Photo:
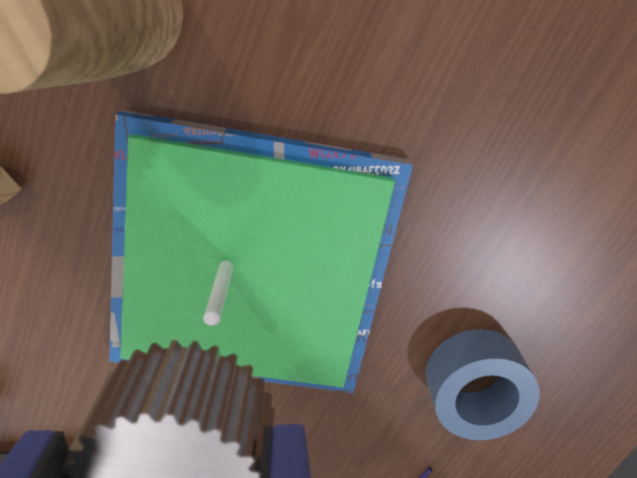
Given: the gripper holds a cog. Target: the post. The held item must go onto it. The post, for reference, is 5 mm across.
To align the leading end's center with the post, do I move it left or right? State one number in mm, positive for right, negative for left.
-0.8
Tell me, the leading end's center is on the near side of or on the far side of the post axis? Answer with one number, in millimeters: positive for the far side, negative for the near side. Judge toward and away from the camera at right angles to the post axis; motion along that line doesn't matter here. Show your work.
Leading end at [189, 410], post at [211, 320]
Gap along the axis ≈ 43.9 mm
Pushed straight on, it lands at [217, 309]
Its miss has a component of 11.9 px to the near side
Scale that way ≈ 2.73 px/mm
Offset = 11.9 / 2.73 = 4.4 mm
Final answer: -4.4
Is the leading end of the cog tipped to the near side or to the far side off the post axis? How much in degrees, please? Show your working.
If it were straight, the cog would be seen about 44° from end-on
It's seen about 44° from end-on
Its rear end leans 44 - 44 = 0°
Final answer: 0°
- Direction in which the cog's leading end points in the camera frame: [0.00, -0.42, 0.91]
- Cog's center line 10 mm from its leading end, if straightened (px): [180, 443]
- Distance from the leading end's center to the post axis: 4.4 mm
